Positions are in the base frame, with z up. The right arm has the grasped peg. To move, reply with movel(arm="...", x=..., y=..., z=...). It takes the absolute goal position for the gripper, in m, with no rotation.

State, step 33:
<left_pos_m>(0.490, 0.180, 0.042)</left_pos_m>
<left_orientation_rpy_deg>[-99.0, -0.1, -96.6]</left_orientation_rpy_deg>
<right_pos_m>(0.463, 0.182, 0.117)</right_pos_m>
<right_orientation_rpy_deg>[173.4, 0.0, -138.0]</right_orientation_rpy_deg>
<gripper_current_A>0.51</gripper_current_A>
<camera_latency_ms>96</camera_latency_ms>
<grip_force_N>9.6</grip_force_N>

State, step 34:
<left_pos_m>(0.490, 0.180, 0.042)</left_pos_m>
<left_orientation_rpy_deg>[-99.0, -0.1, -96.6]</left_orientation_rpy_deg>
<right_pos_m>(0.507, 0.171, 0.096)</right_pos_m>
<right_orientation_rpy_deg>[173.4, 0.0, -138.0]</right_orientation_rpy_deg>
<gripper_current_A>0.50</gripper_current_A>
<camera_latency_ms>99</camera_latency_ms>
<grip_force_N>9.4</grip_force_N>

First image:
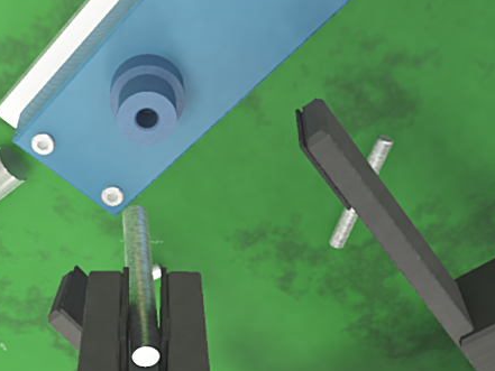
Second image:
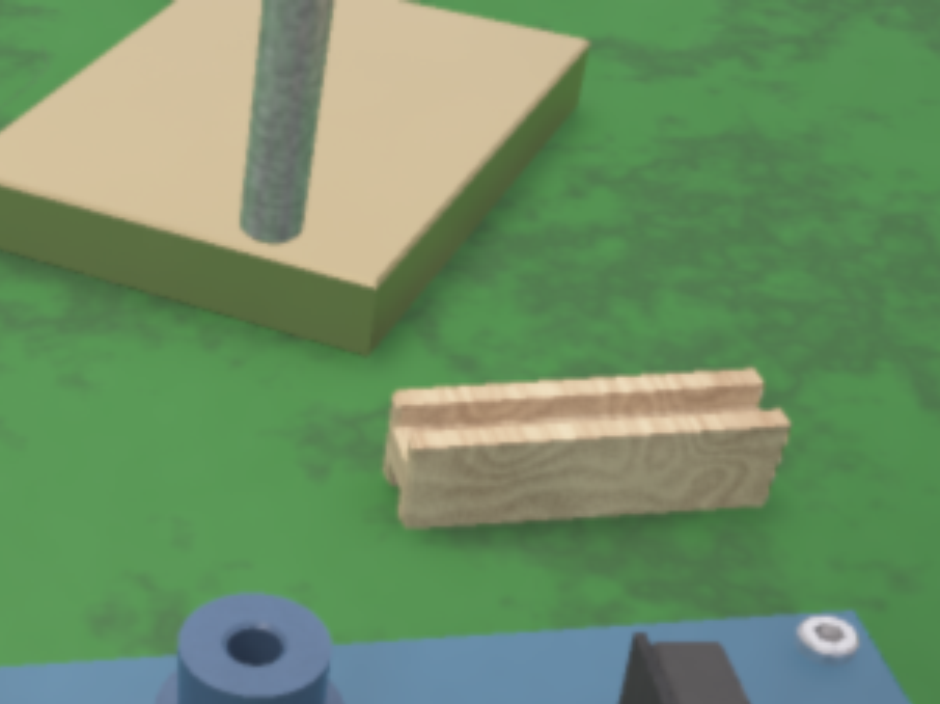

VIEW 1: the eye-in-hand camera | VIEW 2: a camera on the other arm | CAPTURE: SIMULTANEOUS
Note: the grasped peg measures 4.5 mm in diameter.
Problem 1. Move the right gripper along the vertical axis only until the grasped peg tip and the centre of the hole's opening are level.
movel(arm="right", x=0.507, y=0.171, z=0.059)

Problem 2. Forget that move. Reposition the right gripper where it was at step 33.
movel(arm="right", x=0.463, y=0.182, z=0.117)

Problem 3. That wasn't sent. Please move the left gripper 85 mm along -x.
movel(arm="left", x=0.405, y=0.180, z=0.042)

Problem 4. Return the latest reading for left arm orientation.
[-99.0, -0.1, -96.6]
